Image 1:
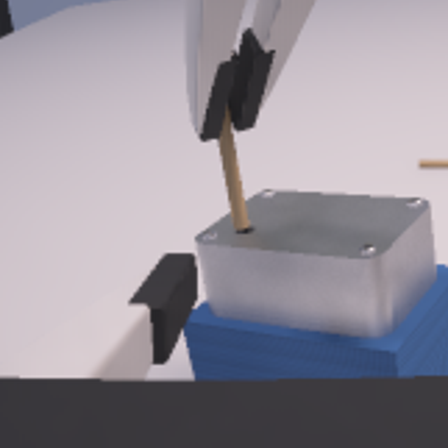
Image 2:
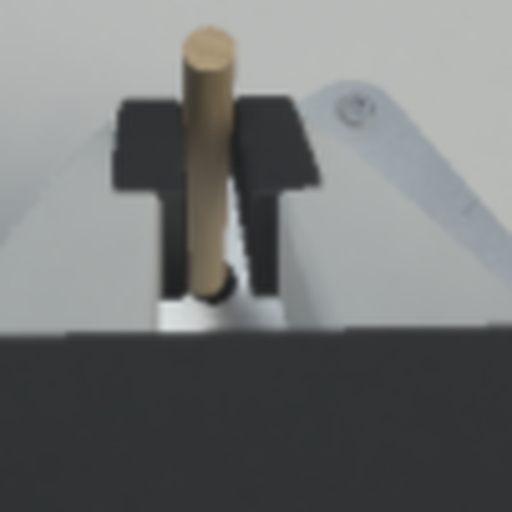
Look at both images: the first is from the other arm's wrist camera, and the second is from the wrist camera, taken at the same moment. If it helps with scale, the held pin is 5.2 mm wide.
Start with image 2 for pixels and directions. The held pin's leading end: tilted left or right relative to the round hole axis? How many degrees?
0°

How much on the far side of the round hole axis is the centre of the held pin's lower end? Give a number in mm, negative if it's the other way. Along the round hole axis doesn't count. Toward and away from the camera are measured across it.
0
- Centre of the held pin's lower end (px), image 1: (241, 226)
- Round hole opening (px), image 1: (245, 230)
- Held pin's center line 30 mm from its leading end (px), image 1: (225, 140)
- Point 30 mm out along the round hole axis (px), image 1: (229, 144)
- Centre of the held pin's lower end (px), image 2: (203, 275)
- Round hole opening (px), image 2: (211, 281)
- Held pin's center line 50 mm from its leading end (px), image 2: (208, 75)
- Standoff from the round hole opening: 2 mm
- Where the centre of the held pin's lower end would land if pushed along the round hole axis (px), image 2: (203, 281)
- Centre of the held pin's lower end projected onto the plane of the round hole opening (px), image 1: (242, 231)

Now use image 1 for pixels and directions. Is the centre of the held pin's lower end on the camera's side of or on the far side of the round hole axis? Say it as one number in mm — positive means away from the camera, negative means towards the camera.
0
